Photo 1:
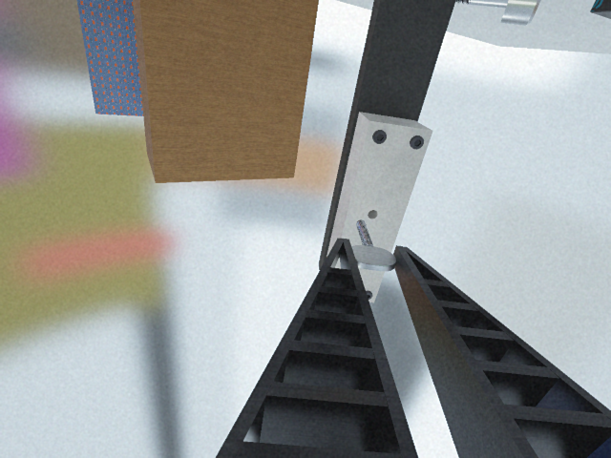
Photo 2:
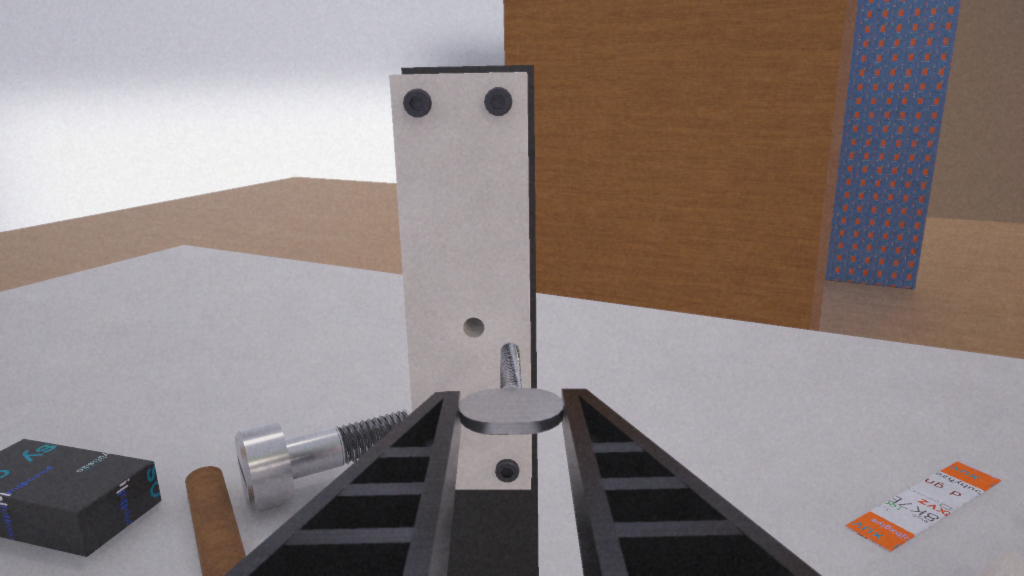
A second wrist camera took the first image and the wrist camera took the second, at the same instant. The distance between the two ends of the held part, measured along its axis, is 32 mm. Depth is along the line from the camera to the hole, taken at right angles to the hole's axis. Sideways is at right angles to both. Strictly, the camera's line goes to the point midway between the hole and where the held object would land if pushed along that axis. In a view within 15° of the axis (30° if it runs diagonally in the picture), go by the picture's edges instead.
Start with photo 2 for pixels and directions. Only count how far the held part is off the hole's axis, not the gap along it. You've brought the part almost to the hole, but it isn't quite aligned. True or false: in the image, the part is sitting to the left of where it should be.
False
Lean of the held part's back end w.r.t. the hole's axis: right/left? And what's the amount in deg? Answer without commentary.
3 deg right
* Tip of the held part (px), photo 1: (360, 223)
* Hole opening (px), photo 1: (372, 214)
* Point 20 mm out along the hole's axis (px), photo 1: (383, 236)
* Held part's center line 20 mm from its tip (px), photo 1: (368, 248)
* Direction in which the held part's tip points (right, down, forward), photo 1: [0.00, -0.48, 0.88]
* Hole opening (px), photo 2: (473, 327)
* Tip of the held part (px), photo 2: (510, 350)
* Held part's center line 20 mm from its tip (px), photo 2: (511, 394)
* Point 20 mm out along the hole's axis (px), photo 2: (464, 364)
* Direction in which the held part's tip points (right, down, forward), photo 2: [-0.01, -0.30, 0.95]
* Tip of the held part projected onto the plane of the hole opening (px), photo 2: (512, 330)
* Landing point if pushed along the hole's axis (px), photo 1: (355, 211)
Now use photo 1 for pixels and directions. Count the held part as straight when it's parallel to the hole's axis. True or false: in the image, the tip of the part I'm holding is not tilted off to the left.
True
